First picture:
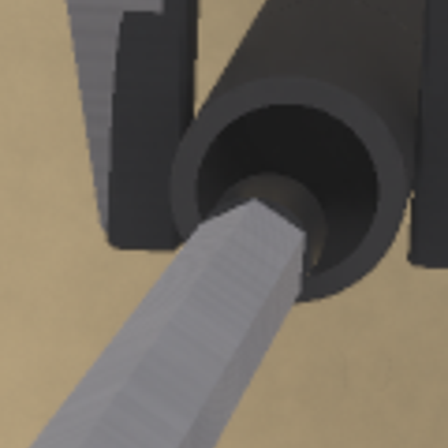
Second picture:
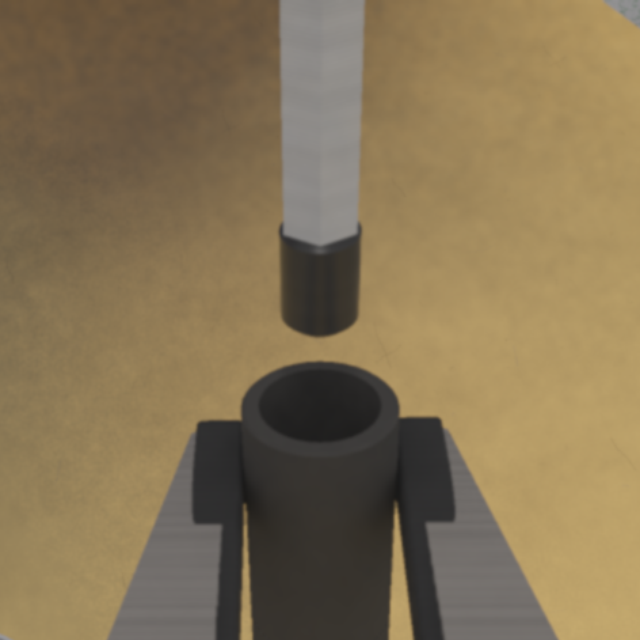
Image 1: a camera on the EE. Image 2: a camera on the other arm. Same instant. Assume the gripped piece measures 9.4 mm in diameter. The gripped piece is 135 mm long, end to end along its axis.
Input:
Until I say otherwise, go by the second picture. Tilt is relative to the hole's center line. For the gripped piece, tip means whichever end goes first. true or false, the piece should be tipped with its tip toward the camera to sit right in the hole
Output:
true
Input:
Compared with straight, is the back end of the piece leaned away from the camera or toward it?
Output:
Toward the camera
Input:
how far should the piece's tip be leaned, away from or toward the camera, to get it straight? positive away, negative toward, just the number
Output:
-4°
